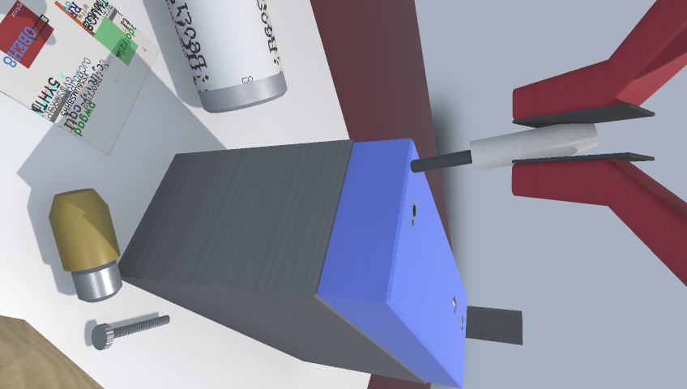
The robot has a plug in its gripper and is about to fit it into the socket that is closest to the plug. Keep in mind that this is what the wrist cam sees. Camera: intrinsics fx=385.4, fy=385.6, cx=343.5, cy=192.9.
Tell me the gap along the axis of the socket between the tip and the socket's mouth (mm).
4.9

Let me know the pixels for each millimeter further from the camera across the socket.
0.7

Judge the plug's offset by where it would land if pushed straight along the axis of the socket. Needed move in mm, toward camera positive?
-21.4 mm

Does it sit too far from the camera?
No.

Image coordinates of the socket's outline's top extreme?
[414, 204]

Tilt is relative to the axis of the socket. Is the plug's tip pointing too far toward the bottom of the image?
Yes

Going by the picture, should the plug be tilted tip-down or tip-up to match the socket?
tip-up

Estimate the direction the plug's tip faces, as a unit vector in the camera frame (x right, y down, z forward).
[-0.90, 0.14, 0.41]

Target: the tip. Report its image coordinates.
[411, 166]

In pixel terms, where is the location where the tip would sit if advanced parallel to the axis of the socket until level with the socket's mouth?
[396, 167]

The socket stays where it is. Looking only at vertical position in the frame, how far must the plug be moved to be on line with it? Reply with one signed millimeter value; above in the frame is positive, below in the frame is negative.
-14.5 mm

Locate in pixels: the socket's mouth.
[414, 210]
